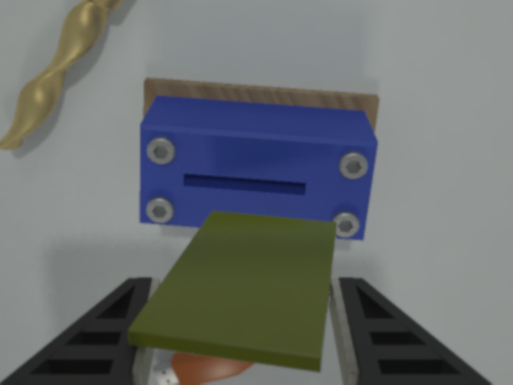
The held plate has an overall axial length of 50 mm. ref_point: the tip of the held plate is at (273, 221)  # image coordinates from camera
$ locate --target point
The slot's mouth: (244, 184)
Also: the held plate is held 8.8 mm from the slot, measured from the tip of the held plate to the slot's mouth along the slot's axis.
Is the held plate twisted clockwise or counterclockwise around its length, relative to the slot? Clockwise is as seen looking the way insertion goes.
Counterclockwise
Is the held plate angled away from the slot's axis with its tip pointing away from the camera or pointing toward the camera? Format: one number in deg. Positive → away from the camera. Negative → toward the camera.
9
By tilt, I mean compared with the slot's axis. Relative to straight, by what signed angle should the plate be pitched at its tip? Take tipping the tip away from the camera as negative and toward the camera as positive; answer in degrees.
+9°
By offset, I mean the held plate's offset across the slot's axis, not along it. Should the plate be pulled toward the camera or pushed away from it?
pulled
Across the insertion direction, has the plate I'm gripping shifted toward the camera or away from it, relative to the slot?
It has shifted away from the camera.
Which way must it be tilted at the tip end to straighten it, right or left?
left
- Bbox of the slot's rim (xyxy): [183, 173, 306, 195]
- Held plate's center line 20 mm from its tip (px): (257, 259)
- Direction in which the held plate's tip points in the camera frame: [0.20, -0.16, 0.97]
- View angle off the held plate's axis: 23°
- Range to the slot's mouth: 14.1 cm
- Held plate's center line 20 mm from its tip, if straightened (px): (273, 275)
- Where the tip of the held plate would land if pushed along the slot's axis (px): (273, 201)
